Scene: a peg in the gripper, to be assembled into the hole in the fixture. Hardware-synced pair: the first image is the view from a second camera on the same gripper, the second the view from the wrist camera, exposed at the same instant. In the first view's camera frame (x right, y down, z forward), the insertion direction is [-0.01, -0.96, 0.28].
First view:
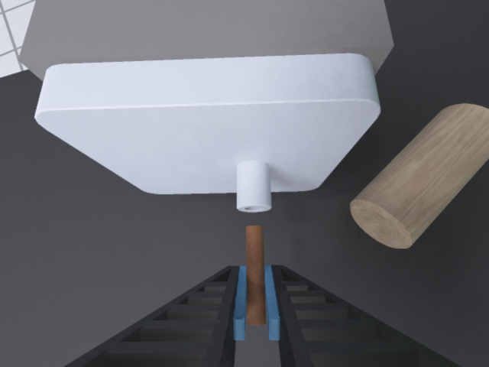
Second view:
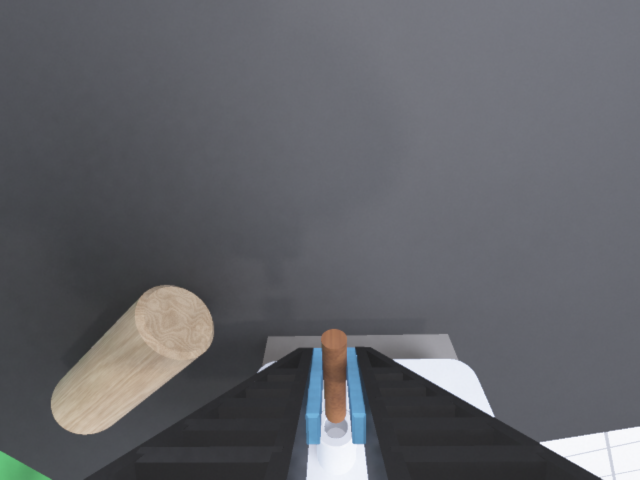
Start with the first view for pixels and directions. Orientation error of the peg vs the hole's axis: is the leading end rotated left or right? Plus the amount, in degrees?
0°

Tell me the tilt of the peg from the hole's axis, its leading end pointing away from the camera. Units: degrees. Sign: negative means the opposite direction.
0
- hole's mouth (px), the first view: [254, 209]
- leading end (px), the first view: [254, 226]
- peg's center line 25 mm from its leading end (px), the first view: [256, 310]
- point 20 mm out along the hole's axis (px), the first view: [255, 272]
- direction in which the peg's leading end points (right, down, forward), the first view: [-0.01, -0.96, 0.28]
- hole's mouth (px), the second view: [335, 425]
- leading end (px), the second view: [335, 412]
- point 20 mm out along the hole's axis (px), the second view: [334, 380]
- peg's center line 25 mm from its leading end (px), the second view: [334, 348]
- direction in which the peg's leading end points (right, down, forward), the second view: [0.03, 0.84, 0.54]
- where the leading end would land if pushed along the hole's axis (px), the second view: [335, 424]
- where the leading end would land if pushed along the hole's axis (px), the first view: [254, 209]

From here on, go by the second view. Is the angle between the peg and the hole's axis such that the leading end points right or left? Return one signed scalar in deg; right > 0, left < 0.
0
